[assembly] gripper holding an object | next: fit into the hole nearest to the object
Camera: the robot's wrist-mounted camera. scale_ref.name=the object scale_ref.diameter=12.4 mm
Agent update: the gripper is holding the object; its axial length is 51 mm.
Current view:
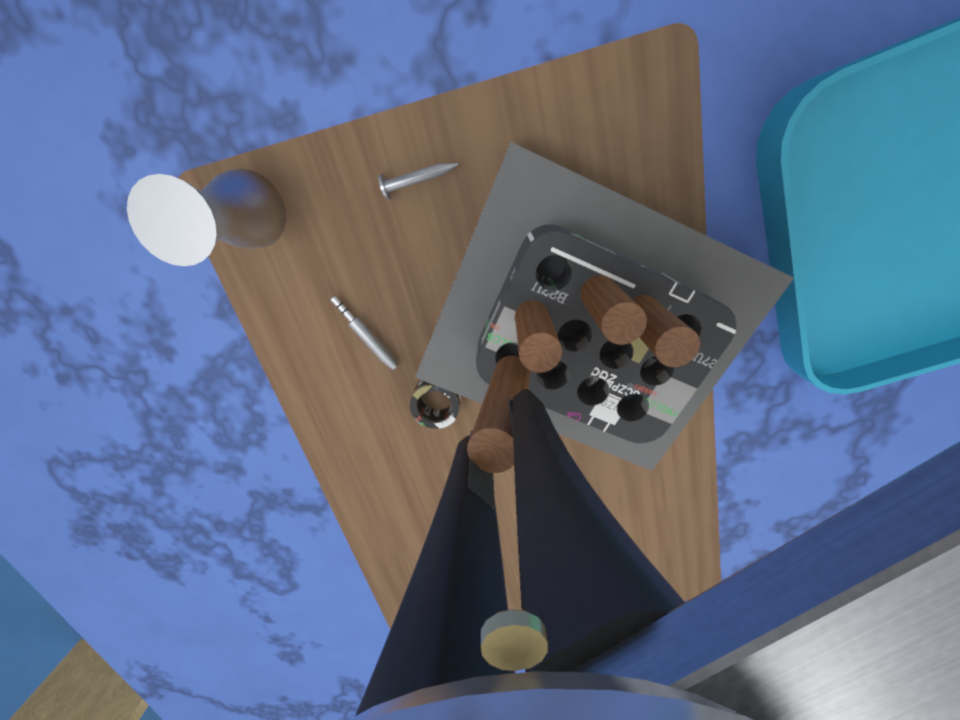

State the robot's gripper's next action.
Swing the object's tail end 7 deg right and 4 deg to the far side, pivoting on its tip. Move the object 0.8 mm to the far side. Then guide it straight in.
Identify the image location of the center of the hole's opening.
(511, 357)
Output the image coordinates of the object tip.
(512, 372)
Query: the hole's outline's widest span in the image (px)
33
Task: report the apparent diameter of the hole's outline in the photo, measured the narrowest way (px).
30
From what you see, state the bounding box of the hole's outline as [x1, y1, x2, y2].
[495, 342, 528, 372]
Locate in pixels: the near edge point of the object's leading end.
(511, 355)
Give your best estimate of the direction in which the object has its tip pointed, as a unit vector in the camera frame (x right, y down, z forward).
[0.16, -0.36, 0.92]
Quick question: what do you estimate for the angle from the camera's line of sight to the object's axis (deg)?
22
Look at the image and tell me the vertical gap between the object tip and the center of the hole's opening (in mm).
14.8
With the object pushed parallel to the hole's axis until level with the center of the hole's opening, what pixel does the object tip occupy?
(511, 356)
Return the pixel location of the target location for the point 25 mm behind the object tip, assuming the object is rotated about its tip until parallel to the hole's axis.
(515, 408)
